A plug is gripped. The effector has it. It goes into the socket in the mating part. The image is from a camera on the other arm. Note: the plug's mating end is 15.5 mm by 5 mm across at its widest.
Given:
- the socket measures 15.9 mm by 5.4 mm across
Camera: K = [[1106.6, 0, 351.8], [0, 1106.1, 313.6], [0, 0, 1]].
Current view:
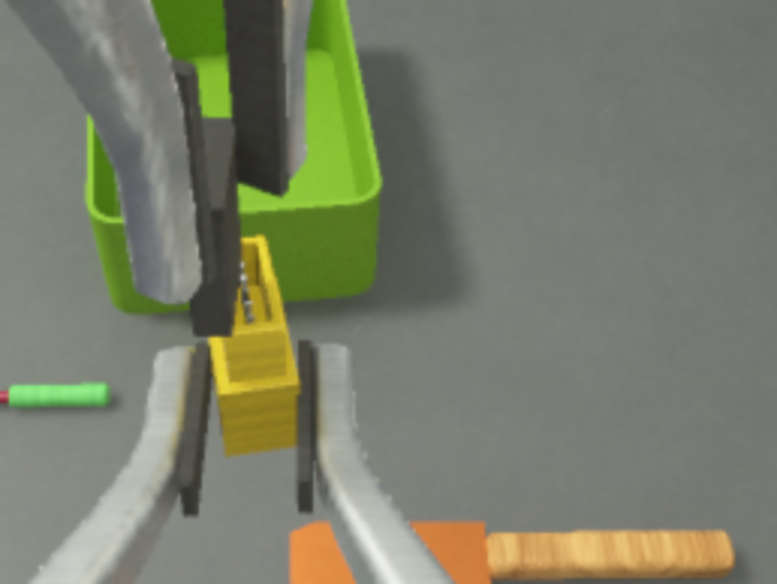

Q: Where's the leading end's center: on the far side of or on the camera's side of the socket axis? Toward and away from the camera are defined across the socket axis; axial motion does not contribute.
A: Camera's side

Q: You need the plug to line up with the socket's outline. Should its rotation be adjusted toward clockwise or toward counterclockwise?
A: It should be adjusted toward counterclockwise.

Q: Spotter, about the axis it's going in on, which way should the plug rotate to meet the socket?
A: Counterclockwise

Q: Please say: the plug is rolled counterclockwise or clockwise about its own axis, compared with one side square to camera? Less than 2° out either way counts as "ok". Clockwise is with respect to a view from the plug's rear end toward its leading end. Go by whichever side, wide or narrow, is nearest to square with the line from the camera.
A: Clockwise

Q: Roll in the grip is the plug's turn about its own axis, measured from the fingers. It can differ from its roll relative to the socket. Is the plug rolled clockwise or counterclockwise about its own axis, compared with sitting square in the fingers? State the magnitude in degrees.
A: Counterclockwise, 26°

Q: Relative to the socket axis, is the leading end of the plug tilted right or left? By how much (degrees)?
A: 0°

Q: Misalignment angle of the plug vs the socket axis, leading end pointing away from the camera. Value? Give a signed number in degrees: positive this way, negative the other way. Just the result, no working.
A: 0

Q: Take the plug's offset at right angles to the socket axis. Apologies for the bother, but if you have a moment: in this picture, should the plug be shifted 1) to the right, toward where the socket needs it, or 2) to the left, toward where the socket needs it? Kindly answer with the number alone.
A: 1

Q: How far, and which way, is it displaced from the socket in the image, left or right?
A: 3.6 mm left
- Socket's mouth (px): (245, 282)
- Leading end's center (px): (218, 294)
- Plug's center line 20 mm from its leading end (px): (207, 170)
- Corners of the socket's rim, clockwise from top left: (218, 245), (257, 241), (273, 321), (232, 326)
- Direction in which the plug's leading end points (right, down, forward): [-0.02, 0.70, 0.71]
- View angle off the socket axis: 46°
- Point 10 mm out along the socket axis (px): (241, 225)
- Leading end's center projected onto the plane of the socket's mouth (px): (220, 316)
